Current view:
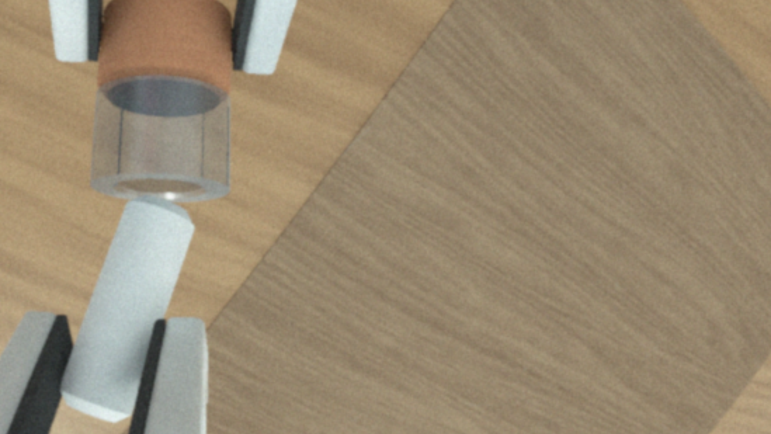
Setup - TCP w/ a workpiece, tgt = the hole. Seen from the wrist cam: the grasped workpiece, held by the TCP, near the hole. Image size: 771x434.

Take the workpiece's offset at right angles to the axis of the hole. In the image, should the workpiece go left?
Yes
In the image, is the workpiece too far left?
No
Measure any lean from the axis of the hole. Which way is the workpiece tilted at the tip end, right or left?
Right
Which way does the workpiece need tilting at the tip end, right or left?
Left
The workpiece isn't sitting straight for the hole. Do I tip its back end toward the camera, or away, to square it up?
Away
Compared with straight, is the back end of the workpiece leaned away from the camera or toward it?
Toward the camera
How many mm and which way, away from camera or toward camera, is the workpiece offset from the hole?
2.7 mm toward the camera.
